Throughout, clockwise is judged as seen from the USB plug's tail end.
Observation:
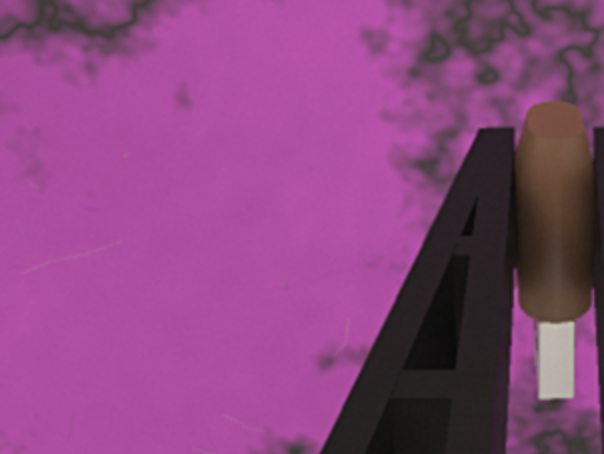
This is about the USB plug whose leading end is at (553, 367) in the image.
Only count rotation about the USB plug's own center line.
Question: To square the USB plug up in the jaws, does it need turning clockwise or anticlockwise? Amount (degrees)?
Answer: 4° clockwise
